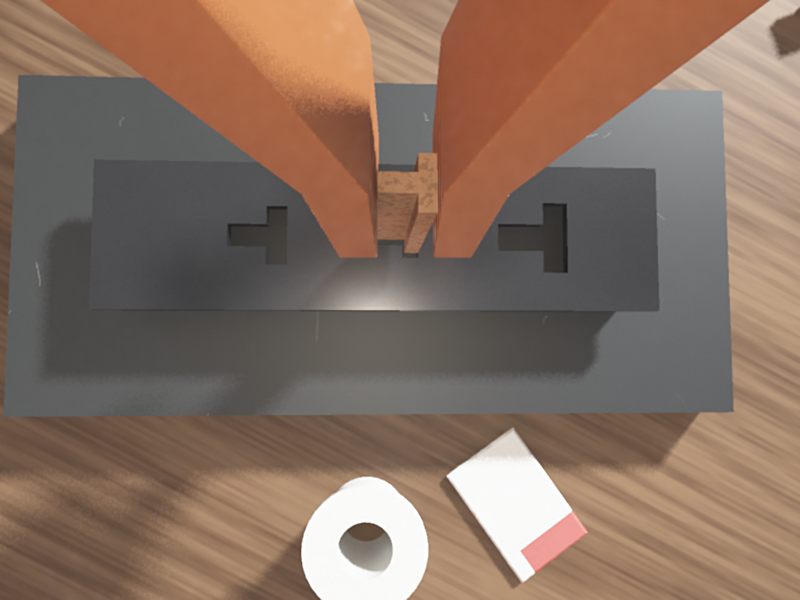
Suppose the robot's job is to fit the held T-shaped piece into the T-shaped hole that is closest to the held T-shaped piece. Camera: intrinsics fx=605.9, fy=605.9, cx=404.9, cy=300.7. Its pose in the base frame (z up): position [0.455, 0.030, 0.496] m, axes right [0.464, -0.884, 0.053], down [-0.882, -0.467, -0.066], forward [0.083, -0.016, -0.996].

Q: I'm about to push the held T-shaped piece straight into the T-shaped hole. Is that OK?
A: Yes. It's lined up and straight, so push it straight in.
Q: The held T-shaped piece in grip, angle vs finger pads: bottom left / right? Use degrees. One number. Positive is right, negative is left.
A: -3.1
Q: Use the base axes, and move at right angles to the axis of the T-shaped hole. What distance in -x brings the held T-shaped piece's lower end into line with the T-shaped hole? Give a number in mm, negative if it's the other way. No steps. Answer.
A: 0
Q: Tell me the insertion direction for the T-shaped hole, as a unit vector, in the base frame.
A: [0.00, 0.00, -1.00]
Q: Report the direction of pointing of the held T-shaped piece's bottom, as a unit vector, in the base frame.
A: [0.00, 0.00, -1.00]
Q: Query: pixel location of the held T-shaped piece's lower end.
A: (396, 232)
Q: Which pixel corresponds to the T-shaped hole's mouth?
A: (396, 236)
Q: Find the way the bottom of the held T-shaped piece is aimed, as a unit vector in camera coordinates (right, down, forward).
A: [-0.05, 0.07, 1.00]
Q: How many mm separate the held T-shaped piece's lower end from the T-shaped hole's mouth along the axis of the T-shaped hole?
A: Unclear from nearly end-on: roughly 0 to 9 mm. A side view would help.
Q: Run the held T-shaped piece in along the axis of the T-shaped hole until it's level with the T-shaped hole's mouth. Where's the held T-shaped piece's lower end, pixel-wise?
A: (395, 236)
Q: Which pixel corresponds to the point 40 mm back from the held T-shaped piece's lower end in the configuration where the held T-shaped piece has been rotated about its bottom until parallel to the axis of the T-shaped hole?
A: (407, 184)
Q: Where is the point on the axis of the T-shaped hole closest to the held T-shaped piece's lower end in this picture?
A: (397, 232)
